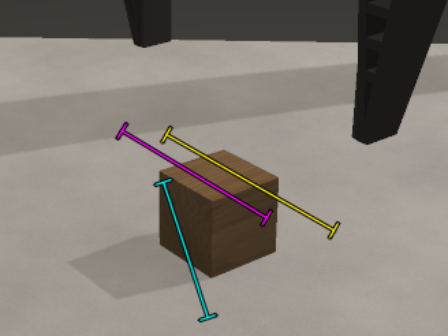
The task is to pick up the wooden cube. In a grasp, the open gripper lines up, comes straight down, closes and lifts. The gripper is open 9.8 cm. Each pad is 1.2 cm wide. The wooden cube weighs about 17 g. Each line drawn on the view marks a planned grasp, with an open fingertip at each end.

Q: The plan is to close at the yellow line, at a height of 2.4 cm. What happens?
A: It's held firmly, and lifts cleanly.
